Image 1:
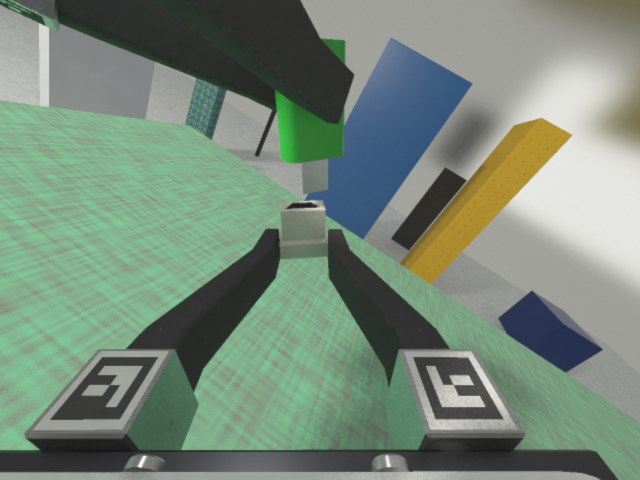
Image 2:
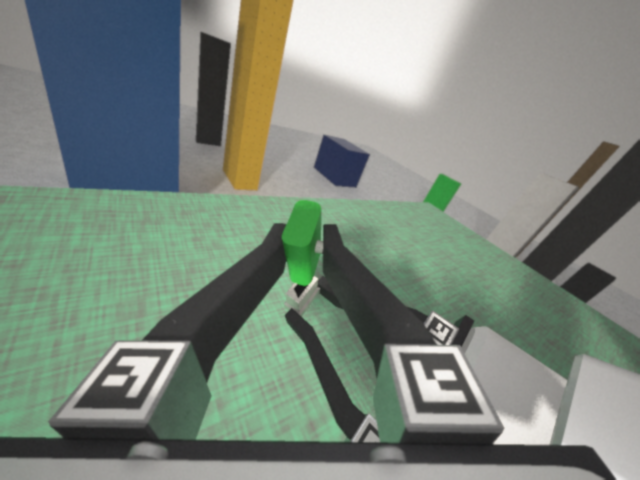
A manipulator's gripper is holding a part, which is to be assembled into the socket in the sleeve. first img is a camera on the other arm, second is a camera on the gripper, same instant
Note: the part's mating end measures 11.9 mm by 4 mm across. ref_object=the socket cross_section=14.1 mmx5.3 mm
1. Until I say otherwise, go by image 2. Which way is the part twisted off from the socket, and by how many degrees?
Counterclockwise, 20°
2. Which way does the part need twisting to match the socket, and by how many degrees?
Clockwise, 20°
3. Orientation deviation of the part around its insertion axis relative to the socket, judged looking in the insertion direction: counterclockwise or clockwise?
counterclockwise
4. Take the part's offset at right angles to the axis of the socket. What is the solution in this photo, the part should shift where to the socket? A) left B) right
A
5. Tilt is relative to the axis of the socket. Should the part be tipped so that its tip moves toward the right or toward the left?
Its tip should move toward the left.
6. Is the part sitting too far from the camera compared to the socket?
Yes
